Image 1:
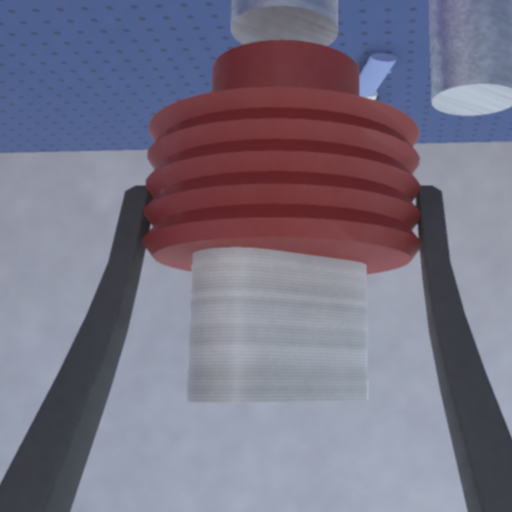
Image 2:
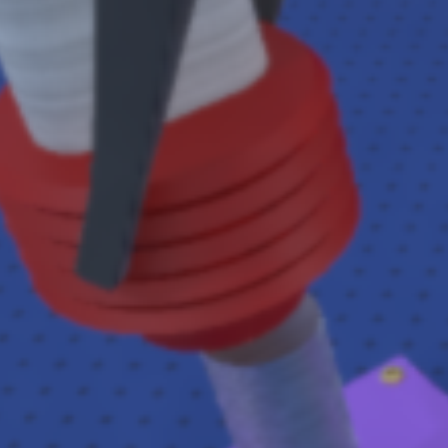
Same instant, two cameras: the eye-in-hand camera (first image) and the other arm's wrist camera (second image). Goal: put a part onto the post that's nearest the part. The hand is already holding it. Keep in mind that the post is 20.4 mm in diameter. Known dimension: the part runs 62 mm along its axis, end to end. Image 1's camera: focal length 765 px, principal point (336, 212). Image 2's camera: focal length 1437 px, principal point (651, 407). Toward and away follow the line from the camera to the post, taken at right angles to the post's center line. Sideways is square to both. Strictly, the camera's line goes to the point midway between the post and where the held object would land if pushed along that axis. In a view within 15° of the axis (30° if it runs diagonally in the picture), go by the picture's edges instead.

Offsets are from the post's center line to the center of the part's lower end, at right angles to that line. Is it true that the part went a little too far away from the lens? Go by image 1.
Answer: Yes
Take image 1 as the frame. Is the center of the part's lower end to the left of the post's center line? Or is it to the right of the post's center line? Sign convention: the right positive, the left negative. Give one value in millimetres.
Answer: +0.5
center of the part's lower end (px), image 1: (286, 71)
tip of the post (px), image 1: (284, 31)
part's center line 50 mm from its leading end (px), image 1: (282, 329)
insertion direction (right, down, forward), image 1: [0.00, -0.98, 0.22]
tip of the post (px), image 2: (258, 324)
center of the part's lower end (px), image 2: (220, 295)
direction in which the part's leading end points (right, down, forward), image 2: [0.06, 0.72, 0.69]
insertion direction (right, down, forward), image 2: [0.06, 0.72, 0.69]
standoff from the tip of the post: 5.9 mm
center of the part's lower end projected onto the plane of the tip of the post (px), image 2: (229, 323)
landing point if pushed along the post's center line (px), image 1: (286, 43)
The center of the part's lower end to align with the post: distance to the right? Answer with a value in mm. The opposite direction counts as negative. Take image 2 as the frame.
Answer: +4.4
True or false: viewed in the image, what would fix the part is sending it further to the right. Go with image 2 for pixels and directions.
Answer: True
